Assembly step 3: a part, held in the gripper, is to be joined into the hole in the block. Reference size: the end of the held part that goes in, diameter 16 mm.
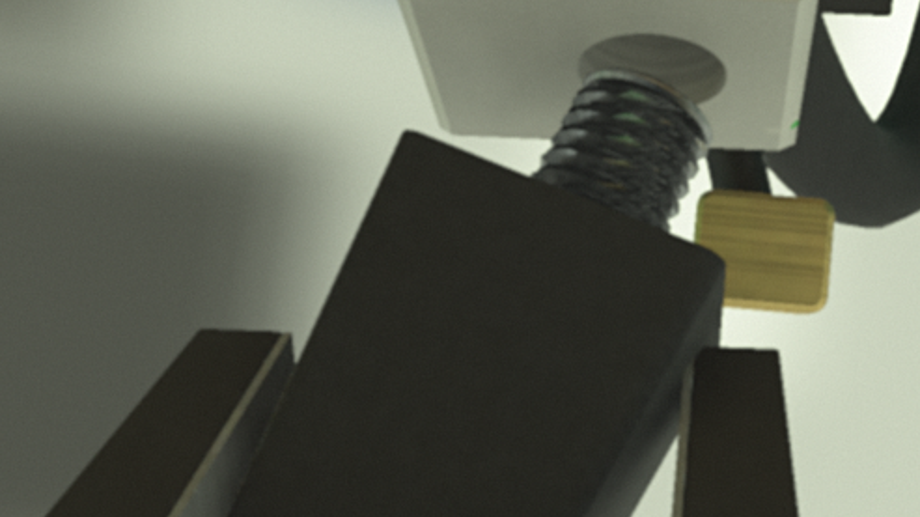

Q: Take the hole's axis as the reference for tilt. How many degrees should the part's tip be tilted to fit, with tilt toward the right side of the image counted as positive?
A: -21°

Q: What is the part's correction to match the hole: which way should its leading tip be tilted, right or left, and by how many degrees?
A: Left, 21 degrees

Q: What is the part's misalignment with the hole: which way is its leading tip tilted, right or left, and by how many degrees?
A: Right, 21 degrees
